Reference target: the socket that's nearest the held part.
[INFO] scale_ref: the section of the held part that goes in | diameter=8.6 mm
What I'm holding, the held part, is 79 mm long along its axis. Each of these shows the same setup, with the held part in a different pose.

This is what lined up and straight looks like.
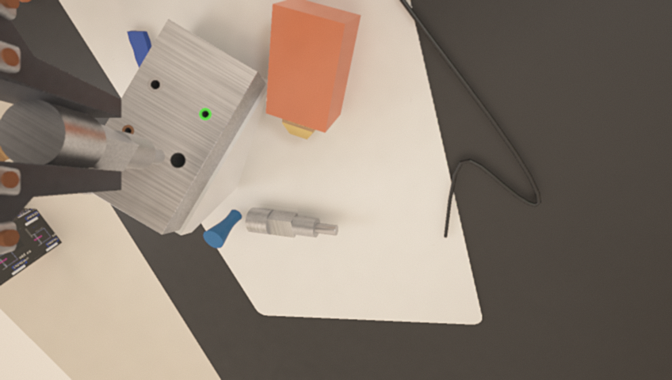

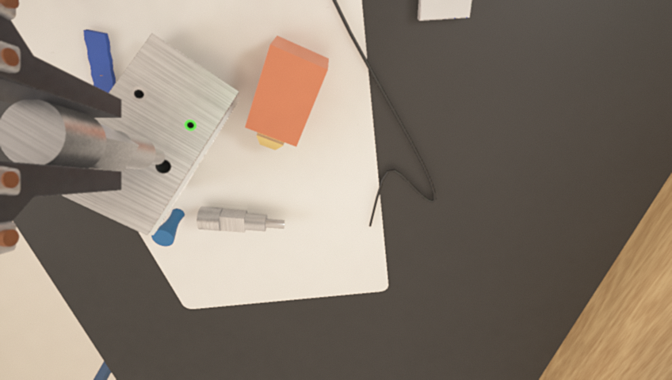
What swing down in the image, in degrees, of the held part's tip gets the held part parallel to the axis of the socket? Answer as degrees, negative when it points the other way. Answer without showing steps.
-2
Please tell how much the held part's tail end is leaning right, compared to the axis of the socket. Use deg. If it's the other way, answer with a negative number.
-22
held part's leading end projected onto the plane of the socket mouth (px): (164, 160)
